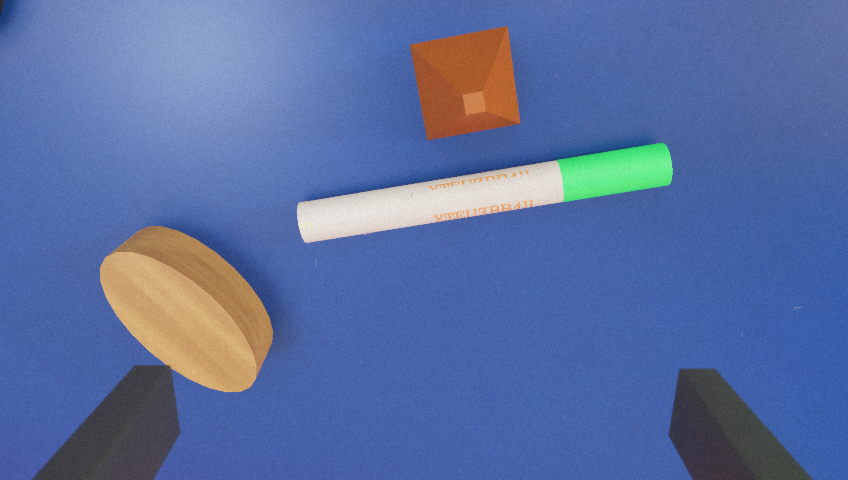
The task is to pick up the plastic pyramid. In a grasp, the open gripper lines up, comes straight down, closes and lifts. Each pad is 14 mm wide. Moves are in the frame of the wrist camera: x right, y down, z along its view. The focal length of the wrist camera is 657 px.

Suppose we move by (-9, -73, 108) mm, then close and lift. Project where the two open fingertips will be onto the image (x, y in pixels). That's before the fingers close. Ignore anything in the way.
(270, 109) and (525, 110)

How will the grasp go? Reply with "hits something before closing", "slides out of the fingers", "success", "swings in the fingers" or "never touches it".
success

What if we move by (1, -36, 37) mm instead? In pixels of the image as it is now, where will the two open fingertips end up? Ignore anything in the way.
(242, 207) and (618, 209)

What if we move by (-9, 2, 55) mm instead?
(223, 357) and (559, 359)
